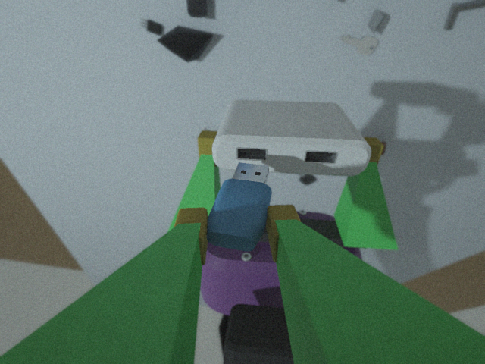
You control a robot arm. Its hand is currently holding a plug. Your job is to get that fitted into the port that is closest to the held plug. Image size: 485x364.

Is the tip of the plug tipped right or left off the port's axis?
right

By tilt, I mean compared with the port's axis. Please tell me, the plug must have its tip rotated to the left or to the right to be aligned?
To the left.

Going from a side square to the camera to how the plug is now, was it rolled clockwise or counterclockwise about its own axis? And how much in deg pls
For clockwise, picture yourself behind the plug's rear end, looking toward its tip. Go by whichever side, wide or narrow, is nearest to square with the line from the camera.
14° counterclockwise

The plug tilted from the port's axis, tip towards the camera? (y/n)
yes

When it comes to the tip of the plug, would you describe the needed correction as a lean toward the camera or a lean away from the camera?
Away

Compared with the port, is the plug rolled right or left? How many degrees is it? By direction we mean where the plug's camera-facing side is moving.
1° left

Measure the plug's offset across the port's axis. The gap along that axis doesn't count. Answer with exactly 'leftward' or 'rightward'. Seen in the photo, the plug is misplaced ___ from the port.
rightward

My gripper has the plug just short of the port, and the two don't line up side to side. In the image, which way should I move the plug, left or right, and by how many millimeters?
Left, 1.3 mm

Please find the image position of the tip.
(253, 168)

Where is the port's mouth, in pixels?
(251, 154)

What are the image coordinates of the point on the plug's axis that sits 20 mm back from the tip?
(242, 204)

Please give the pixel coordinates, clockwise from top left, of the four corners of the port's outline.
(237, 148), (266, 149), (265, 159), (237, 158)

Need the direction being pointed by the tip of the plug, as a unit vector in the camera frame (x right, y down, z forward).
[0.22, -0.64, 0.74]

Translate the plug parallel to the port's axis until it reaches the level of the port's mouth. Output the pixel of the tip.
(254, 154)

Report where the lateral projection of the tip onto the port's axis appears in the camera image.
(250, 168)
